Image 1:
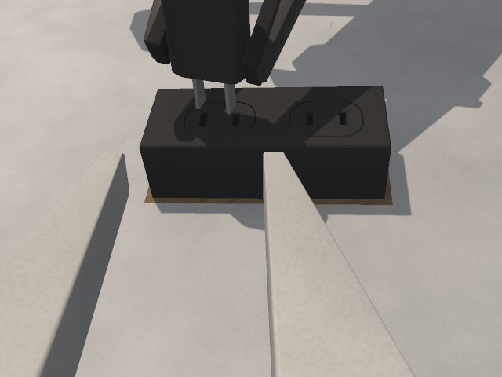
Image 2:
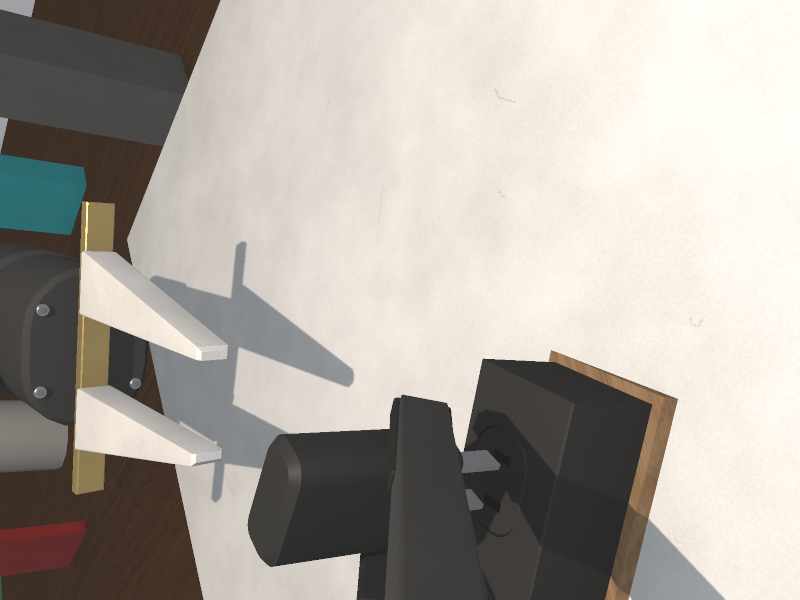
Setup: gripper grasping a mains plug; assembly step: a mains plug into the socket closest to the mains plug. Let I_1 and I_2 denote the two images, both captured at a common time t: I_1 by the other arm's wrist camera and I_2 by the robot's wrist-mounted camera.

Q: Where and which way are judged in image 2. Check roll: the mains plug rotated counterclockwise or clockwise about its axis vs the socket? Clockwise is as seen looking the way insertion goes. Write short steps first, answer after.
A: Across its tip, its midline runs from (476, 500) to (494, 457)
Matched to the socket, that would run from (480, 504) to (490, 453)
So it's rolled about 15° clockwise
Answer: Clockwise

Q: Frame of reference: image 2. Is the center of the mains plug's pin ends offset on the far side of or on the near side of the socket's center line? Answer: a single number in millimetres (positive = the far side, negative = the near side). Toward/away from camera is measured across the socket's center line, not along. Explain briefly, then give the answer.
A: Image 2: tip at (485, 479), socket at (495, 480)
Image 1: tip at (216, 107), socket at (219, 118)
Let g be the gap along the axis, d the offset away from image 2's camera, and s the offset downward in image 2
s ≈ -0.4 mm
In image 2 it looks 2.6 mm out along the axis: 0.78 g + 0.62 d = 2.6
In image 1 it looks 4.5 mm out along the axis: 0.79 g - 0.59 d + 0.16 s = 4.5
Solving: g = 4.6 mm, d = -1.6 mm
Answer: -1.6

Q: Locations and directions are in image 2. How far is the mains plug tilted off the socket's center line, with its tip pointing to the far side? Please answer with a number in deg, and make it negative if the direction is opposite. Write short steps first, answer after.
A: If it were straight, the mains plug would be seen about 52° from end-on
It's seen about 50° from end-on
Its tail end leans 52 - 50 = 2° to the near side, so its tip points to the far side
Answer: 2

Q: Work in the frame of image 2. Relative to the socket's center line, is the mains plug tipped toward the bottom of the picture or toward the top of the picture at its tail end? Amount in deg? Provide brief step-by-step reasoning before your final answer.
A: Tip at (485, 479)
50 mm back along its center line: (314, 496)
If it were straight, that would be at (310, 488)
The difference has a component of 8.0 px toward the bottom of the picture
At about 4.57 px/mm, that's 8.0 / 4.57 = 1.8 mm
Its tail end leans asin(1.8 / 50) = 2° that way, so its tip points toward the top of the picture
Answer: Down, 2 degrees
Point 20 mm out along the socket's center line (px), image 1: (214, 75)
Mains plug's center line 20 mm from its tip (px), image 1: (211, 61)
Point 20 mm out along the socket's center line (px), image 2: (433, 484)
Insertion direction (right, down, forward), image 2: [0.85, 0.08, 0.52]
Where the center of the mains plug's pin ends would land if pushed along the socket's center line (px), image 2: (499, 478)
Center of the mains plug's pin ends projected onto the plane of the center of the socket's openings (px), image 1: (217, 117)

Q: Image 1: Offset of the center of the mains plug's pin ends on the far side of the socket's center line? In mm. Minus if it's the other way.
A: 1.4

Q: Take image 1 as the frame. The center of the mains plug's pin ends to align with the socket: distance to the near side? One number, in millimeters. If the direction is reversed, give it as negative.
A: 1.4
